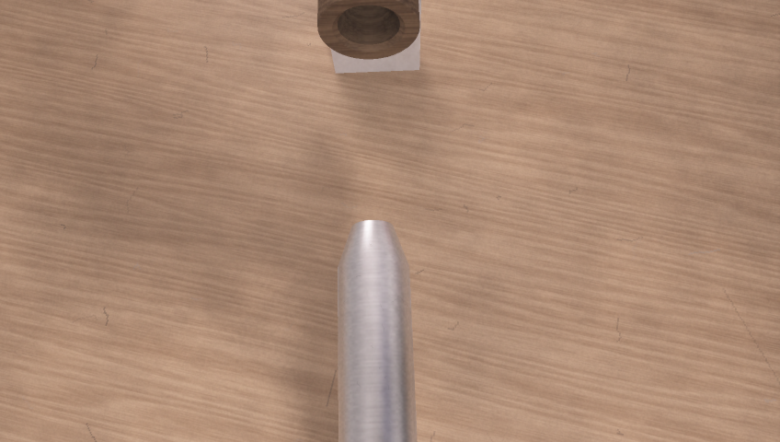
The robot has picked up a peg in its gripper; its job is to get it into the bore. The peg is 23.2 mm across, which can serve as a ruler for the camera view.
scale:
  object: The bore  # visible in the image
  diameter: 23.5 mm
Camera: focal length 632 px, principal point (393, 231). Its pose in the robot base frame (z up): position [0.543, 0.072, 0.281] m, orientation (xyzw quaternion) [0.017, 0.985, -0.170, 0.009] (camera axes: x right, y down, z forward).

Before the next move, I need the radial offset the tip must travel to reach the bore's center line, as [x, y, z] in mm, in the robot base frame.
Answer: [0.0, 0.0, -1.6]
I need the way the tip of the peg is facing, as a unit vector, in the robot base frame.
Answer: [0.01, -1.00, 0.00]
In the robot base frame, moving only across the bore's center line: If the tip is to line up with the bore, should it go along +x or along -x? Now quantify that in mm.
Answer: 0 mm
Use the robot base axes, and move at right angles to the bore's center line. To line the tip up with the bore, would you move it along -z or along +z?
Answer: -z
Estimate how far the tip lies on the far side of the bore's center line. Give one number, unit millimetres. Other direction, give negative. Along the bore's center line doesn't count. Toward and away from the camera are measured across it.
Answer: -2
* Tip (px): (372, 227)
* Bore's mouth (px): (368, 29)
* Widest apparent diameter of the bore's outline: 63 px
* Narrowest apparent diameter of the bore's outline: 40 px
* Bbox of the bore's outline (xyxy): [337, 8, 400, 48]
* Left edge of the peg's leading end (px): (351, 227)
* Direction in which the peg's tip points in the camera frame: [-0.03, -0.94, 0.33]
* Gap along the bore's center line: 79 mm
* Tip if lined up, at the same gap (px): (372, 229)
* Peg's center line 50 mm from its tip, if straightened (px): (375, 382)
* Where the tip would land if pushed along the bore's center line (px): (368, 27)
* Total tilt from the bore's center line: 0.3°
